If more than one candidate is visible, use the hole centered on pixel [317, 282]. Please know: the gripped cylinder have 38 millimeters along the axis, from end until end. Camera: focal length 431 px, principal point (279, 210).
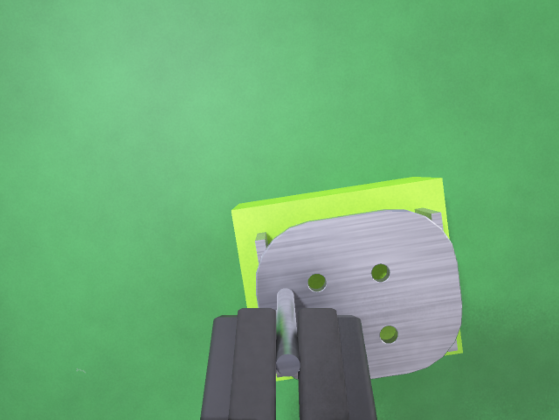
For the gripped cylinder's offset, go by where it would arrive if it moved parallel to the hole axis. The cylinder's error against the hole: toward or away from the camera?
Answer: Away

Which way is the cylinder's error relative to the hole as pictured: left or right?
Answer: Left

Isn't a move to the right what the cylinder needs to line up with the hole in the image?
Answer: Yes

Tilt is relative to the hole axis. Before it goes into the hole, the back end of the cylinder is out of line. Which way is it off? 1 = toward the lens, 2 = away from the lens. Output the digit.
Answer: 2

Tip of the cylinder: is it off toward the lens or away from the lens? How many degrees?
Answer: Toward the lens, 4°
